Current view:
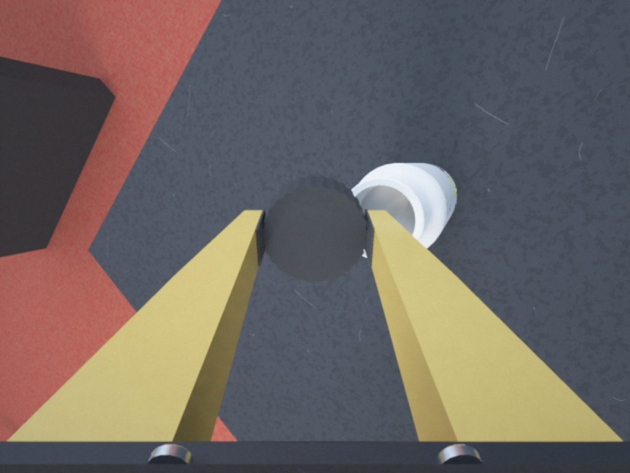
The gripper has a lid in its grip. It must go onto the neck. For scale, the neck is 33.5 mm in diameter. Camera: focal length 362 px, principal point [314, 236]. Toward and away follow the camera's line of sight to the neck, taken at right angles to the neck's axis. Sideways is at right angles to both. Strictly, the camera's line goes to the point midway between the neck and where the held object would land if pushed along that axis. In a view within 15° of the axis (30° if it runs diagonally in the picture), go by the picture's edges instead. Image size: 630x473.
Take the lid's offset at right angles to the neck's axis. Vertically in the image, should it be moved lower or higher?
Lower
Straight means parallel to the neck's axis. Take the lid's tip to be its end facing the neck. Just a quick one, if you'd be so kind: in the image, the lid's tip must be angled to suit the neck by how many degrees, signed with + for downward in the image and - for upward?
+23°
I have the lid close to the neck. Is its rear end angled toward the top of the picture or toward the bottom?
Bottom
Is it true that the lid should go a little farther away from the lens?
No
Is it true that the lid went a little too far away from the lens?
Yes
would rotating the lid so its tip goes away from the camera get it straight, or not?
no
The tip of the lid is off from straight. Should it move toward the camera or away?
toward
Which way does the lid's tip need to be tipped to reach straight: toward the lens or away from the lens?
Toward the lens, by 16°.
